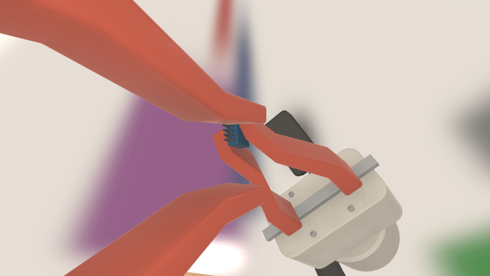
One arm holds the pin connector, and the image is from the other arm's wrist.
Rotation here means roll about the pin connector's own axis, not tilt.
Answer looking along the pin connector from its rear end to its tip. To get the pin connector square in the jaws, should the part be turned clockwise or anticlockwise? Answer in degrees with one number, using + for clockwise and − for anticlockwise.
27
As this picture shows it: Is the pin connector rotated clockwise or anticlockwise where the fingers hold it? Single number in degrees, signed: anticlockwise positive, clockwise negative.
-27
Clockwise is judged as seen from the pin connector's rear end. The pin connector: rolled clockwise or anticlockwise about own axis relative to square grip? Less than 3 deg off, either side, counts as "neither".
Anticlockwise
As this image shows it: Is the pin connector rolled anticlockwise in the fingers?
No
